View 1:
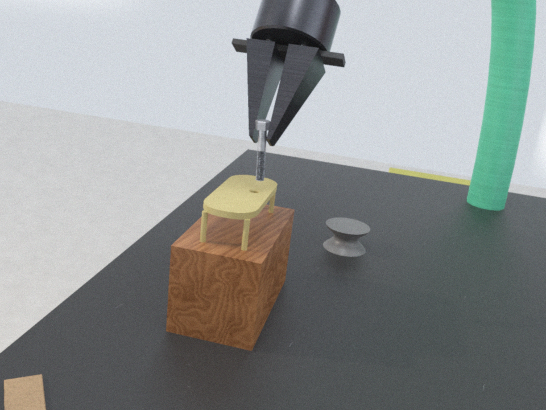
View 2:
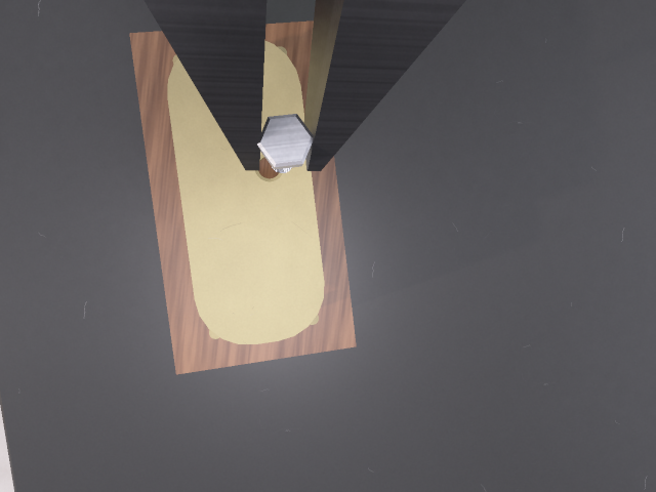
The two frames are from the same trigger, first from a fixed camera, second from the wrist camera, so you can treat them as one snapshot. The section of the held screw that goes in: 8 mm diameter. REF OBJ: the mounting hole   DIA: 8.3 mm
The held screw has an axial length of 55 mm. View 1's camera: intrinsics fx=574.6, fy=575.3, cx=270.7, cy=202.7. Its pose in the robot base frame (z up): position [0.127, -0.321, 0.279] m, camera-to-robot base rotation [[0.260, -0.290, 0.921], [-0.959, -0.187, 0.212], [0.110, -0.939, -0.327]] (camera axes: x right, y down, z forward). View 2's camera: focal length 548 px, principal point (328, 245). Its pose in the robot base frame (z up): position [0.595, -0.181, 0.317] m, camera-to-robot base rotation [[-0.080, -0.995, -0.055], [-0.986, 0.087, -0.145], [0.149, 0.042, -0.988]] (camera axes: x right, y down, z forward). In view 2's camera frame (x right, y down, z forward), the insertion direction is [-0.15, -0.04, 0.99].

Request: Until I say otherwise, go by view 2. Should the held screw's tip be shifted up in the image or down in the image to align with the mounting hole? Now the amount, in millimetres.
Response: down, 0.6 mm
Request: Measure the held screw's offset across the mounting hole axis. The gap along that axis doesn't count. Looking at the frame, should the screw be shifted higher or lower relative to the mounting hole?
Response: Lower
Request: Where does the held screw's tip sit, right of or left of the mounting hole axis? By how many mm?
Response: right, 3.8 mm
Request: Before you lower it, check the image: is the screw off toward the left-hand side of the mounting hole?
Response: No
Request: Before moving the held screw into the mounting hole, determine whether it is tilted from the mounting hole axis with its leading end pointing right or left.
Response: right
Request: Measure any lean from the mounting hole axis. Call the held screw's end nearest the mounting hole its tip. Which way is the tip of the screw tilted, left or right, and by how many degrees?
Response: Right, 2.8 degrees
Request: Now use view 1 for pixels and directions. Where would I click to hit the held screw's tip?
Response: (259, 180)
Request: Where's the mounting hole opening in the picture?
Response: (254, 191)
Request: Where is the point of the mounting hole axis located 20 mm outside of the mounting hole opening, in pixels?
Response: (256, 170)
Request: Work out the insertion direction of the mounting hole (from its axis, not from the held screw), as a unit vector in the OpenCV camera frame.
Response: [-0.11, 0.94, 0.33]
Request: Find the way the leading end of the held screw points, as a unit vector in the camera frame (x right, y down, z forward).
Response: [-0.06, 0.94, 0.32]
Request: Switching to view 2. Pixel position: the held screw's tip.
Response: (281, 162)
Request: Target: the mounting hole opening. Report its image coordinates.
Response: (269, 167)
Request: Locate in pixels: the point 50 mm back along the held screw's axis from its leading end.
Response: (285, 142)
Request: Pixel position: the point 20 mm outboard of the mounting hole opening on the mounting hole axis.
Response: (271, 160)
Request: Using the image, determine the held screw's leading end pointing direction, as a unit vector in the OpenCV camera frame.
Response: [-0.10, -0.05, 0.99]
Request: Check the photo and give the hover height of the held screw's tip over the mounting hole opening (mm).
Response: 11.3 mm
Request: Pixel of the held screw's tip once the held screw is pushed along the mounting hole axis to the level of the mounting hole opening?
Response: (279, 165)
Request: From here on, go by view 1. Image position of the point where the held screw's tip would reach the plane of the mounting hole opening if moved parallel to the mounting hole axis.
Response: (258, 191)
